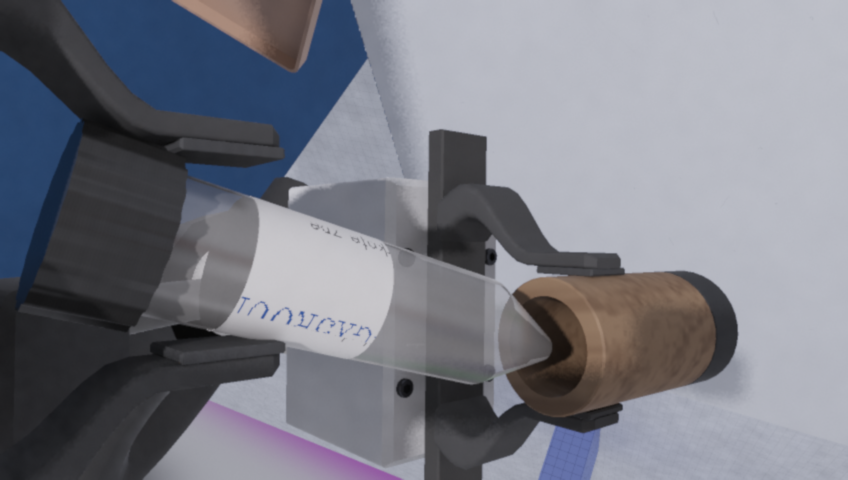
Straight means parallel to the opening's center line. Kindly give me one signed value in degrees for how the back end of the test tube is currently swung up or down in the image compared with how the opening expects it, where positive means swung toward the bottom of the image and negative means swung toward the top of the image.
-16.1°
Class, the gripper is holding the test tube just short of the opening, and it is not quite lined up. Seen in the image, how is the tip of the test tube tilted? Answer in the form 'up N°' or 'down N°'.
down 16.1°
